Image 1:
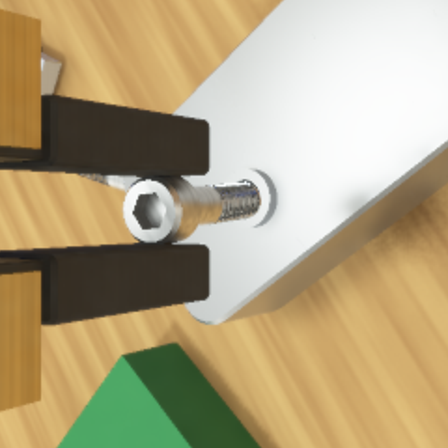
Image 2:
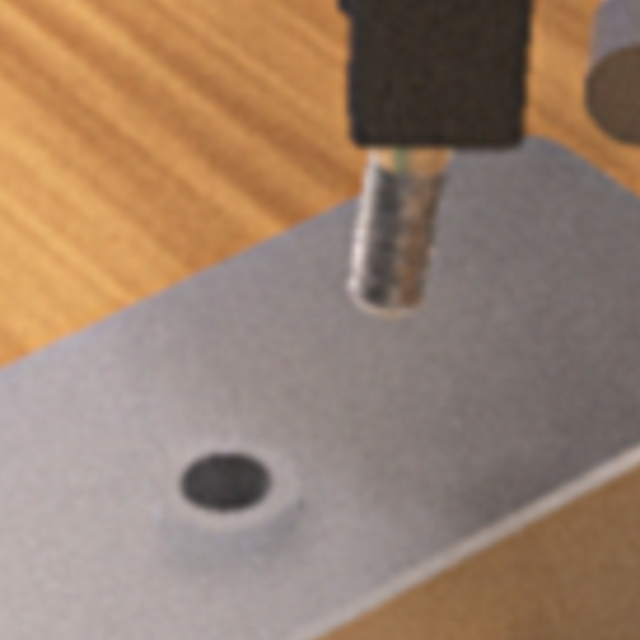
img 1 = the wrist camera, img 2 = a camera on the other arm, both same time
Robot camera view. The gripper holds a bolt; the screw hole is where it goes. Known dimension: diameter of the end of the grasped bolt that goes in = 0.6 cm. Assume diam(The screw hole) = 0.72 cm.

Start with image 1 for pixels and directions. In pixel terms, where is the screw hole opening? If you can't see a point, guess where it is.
(244, 198)
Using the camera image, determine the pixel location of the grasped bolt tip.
(245, 200)
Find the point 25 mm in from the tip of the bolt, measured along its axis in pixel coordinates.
(162, 209)
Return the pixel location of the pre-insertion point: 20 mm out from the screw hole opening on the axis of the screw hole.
(176, 199)
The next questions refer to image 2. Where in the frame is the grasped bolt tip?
(386, 291)
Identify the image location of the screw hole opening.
(225, 482)
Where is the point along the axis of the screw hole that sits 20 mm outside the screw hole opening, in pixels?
(215, 275)
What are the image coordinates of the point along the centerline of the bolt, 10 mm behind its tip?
(404, 186)
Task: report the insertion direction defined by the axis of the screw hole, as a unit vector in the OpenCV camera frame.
[0.02, 0.81, 0.59]
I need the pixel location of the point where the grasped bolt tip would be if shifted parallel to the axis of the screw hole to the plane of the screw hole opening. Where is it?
(391, 476)
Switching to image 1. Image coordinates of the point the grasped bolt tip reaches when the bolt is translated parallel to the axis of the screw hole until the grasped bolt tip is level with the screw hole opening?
(302, 199)
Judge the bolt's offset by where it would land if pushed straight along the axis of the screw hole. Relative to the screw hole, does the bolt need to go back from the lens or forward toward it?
Back from the lens, 13 mm.
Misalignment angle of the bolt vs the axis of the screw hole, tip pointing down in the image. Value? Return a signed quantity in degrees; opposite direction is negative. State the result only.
-2
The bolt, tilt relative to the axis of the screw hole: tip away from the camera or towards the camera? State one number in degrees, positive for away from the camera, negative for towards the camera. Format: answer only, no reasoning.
8
